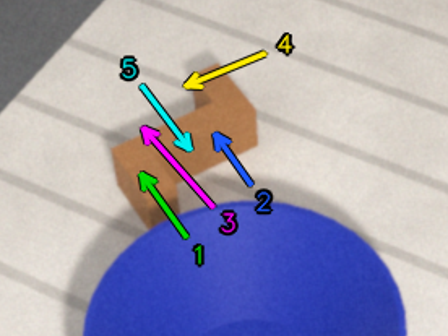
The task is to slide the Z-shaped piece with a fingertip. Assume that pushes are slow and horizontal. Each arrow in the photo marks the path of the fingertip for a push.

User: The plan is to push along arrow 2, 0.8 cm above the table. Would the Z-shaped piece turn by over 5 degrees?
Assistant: Yes.

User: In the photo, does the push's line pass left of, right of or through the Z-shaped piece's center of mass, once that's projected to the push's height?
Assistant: Right of it

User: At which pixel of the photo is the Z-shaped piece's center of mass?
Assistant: [186, 147]

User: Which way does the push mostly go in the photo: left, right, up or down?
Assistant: up

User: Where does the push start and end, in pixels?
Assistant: From [250, 184] to [215, 135]
